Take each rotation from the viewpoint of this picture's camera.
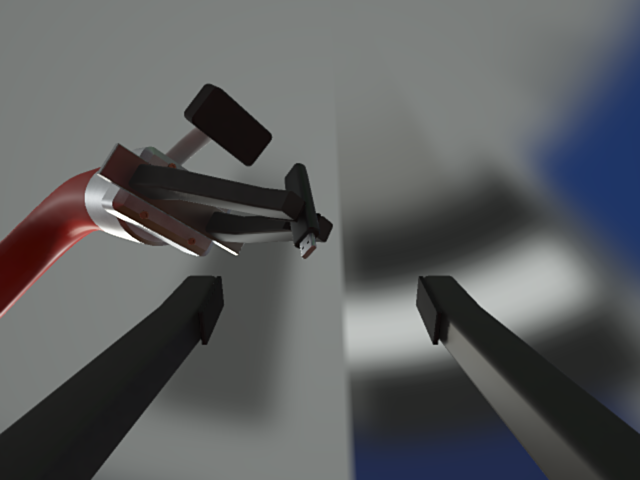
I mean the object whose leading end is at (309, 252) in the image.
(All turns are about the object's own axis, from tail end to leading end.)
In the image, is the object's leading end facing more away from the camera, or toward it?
Toward

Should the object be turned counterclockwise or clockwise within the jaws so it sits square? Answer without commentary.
Clockwise

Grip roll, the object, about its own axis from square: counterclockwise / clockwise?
Counterclockwise
